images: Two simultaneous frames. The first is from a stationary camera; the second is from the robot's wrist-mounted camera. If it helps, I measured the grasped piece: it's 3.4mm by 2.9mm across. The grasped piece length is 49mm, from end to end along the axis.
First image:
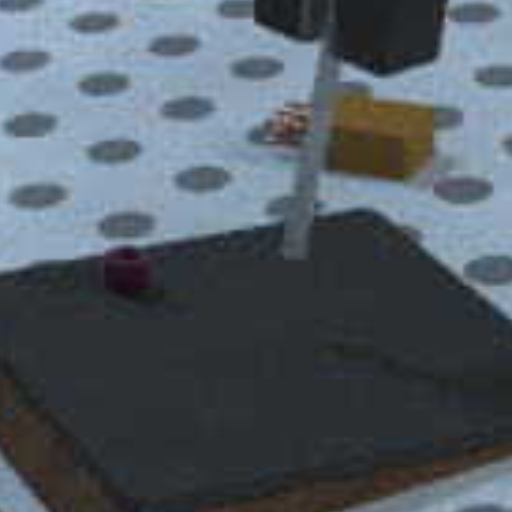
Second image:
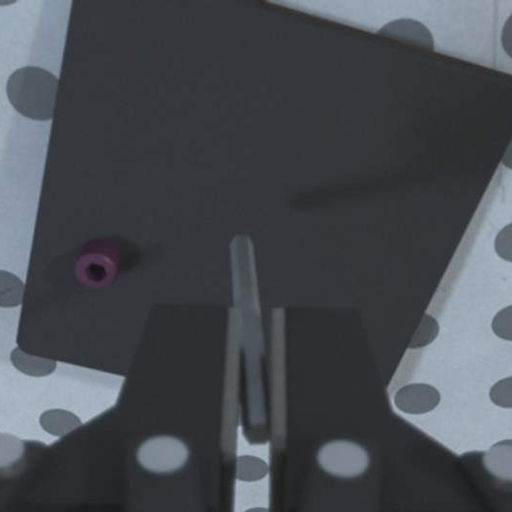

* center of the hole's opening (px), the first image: (127, 254)
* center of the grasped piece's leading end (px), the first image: (292, 256)
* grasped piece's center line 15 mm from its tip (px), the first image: (311, 157)
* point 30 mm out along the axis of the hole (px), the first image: (131, 59)
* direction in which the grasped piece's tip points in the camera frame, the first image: [-0.14, 0.89, 0.43]
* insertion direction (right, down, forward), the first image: [-0.01, 0.89, 0.46]
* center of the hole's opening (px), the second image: (95, 272)
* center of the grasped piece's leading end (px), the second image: (241, 243)
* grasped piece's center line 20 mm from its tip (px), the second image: (246, 306)
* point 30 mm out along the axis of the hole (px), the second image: (63, 393)
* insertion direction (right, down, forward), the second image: [0.02, -0.63, 0.78]
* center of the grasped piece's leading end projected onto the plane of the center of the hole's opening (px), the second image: (242, 223)
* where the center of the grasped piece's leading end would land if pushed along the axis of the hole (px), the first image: (290, 294)

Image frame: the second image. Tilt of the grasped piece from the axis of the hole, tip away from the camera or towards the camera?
away

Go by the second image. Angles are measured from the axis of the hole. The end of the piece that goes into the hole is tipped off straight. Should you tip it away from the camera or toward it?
toward

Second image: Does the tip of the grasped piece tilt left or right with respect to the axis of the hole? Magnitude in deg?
2.2 degrees left

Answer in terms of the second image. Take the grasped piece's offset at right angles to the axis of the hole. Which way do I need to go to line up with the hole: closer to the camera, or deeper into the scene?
Deeper into the scene.

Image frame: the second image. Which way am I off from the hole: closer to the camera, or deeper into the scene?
Closer to the camera.

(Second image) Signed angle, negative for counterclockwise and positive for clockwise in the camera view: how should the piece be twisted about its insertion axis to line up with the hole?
15.2°

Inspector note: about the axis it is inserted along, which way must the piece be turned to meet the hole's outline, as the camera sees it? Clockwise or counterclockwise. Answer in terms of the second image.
clockwise
